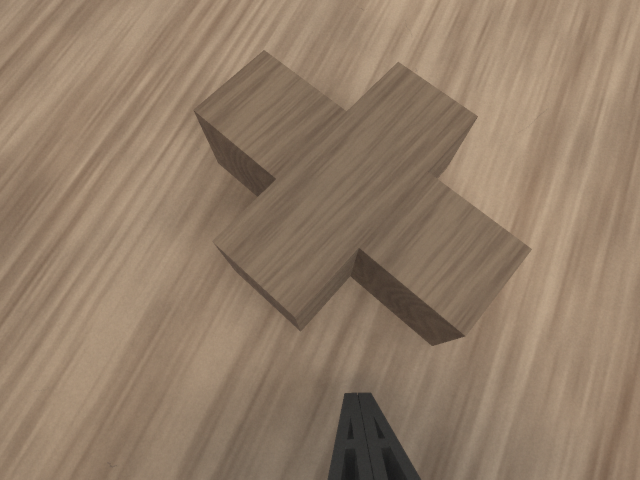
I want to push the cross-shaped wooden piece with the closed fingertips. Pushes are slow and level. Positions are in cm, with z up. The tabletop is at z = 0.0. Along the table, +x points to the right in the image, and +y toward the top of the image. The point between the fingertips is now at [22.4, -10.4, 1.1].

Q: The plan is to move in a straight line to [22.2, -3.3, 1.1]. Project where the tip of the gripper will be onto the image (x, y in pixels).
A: [344, 169]

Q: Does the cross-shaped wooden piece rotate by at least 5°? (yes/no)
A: no

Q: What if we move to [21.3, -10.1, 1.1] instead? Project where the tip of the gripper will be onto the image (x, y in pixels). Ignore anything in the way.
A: [315, 396]
